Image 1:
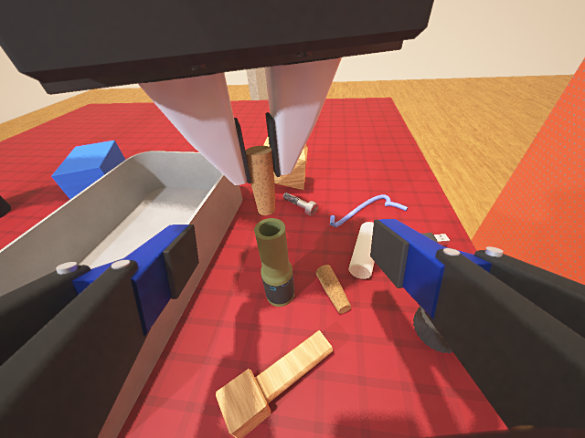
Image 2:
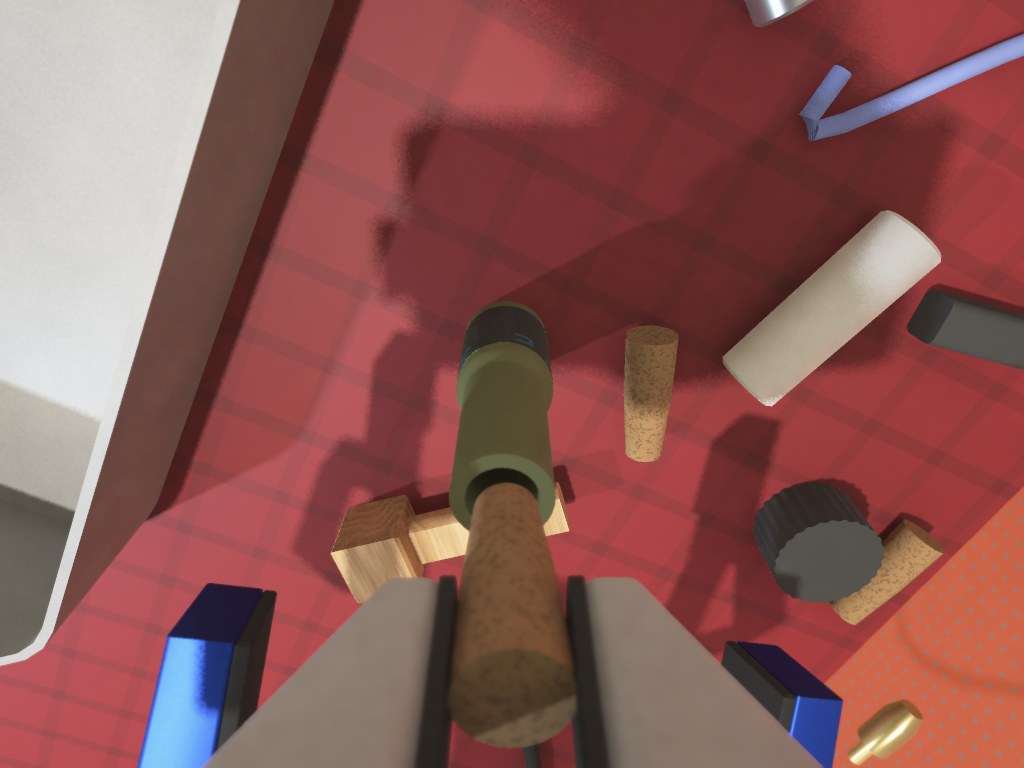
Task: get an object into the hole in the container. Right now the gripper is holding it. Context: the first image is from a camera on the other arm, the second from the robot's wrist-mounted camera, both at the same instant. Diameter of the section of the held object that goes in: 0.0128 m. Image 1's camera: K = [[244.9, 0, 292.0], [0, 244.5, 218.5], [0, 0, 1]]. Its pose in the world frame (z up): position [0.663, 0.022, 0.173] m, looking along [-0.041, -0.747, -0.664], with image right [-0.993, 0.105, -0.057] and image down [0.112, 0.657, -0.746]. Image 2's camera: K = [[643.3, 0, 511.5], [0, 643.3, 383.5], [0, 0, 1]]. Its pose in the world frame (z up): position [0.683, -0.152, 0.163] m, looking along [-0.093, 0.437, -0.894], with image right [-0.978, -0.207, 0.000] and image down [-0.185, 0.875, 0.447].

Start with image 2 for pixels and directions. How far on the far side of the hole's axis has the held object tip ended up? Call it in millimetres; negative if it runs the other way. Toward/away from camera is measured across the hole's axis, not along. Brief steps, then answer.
Image 2: tip at [505, 511], hole at [502, 499]
Image 1: tip at [266, 210], hole at [269, 228]
Let g be the gap along the axis, d the offset away from image 2's camera, and s the offset to the right in image 2
s ≈ 0.6 mm
In image 2 it looks 1.9 mm out along the axis: 0.6 g + 0.8 d = 1.9
In image 1 it looks 10.8 mm out along the axis: 0.73 g - 0.68 d + 0.08 s = 10.8
Solving: g = 10.0 mm, d = -5.1 mm
So: -5.1

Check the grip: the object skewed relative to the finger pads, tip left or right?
left

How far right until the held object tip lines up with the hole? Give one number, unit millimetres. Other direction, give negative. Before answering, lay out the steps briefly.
Tip at [505, 511], hole at [502, 499]
Gap along the axis ≈ 10.0 mm
Pushed straight in, it lands at [506, 474]
Its miss has a component of 3.6 px right
Scale that way ≈ 5.8 px/mm
Offset = 3.6 / 5.8 = 0.6 mm
So: -0.6

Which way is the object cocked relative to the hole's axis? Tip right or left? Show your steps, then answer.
Tip at [505, 511]
30 mm back along its center line: [511, 655]
If it were straight, that would be at [503, 674]
The difference has a component of 7.6 px right
At about 8.77 px/mm, that's 7.6 / 8.77 = 0.9 mm
Its tail end leans asin(0.9 / 30) = 2° that way, so its tip points left
So: left

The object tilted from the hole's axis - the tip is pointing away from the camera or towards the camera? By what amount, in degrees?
6 degrees away

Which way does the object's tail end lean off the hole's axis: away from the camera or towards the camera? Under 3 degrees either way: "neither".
towards

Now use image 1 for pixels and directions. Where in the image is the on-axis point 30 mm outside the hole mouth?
[262, 186]

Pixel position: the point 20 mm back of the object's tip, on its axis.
[262, 179]

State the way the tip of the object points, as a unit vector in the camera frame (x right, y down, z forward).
[0.06, 0.81, 0.58]

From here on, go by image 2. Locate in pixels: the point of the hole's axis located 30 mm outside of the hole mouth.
[499, 636]

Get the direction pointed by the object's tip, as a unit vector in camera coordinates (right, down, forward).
[-0.03, -0.36, 0.93]

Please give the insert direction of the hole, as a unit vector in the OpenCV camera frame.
[0.00, -0.45, 0.89]

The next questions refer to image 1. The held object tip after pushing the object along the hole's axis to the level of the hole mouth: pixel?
[268, 222]
